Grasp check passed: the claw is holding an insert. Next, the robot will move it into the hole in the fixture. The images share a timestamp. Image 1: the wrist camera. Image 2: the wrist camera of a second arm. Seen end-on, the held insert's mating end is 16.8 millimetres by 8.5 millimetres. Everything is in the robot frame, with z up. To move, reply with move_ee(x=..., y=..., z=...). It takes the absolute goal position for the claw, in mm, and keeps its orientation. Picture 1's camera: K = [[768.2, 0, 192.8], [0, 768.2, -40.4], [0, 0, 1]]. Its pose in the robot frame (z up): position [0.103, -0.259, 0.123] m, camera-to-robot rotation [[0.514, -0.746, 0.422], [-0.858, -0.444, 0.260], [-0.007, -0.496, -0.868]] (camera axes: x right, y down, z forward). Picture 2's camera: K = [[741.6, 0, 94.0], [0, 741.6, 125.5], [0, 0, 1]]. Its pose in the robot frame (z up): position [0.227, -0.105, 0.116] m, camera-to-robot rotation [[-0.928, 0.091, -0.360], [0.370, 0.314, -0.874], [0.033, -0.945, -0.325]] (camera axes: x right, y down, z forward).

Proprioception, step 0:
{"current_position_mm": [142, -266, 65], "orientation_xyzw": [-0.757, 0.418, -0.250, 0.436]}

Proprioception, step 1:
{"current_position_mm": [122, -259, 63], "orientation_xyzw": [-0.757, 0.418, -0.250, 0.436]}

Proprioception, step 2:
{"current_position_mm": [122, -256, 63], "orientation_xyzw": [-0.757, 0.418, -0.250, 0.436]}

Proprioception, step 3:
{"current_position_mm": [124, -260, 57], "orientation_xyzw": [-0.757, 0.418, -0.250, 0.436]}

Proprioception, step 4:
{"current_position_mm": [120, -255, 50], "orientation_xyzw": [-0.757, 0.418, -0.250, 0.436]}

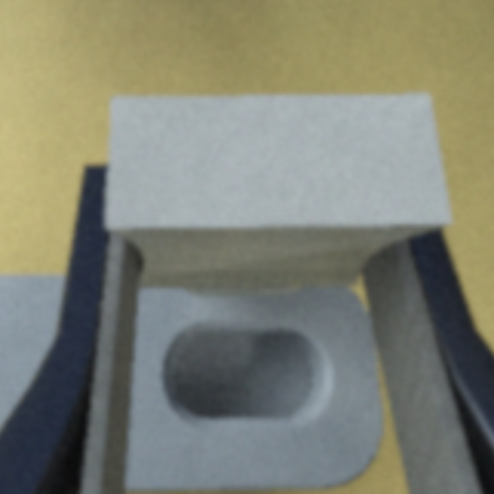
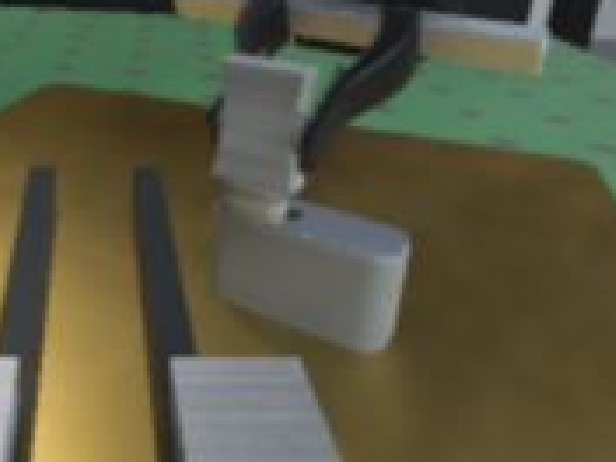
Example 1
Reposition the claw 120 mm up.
move_ee(x=120, y=-255, z=170)
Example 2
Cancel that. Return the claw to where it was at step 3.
move_ee(x=124, y=-260, z=57)
